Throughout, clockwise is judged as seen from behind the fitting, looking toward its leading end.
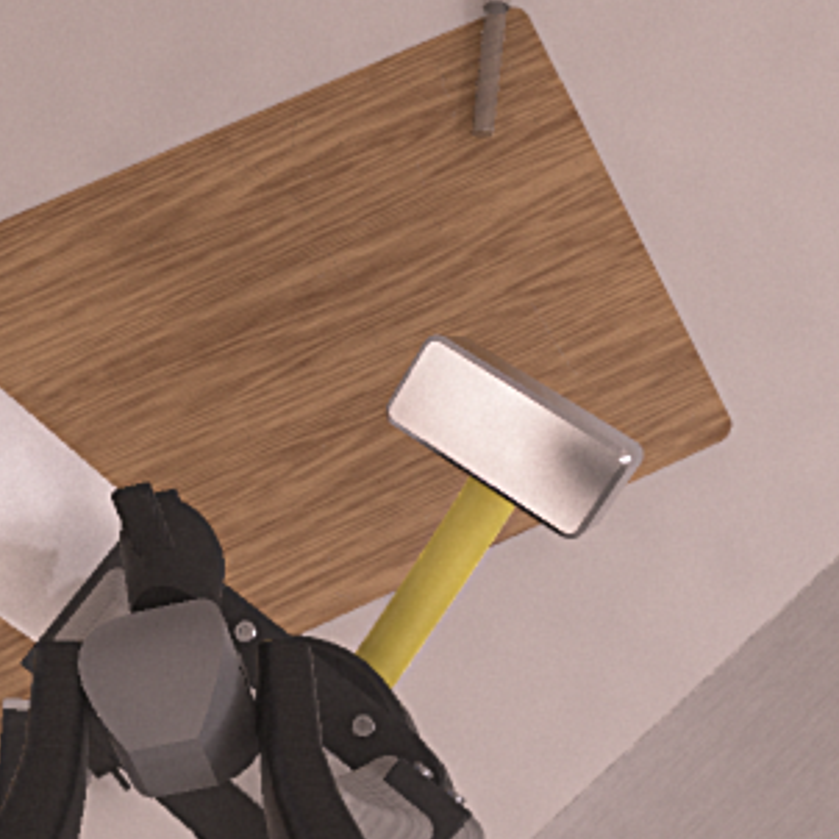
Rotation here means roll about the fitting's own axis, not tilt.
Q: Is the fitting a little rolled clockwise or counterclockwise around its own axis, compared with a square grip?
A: counterclockwise
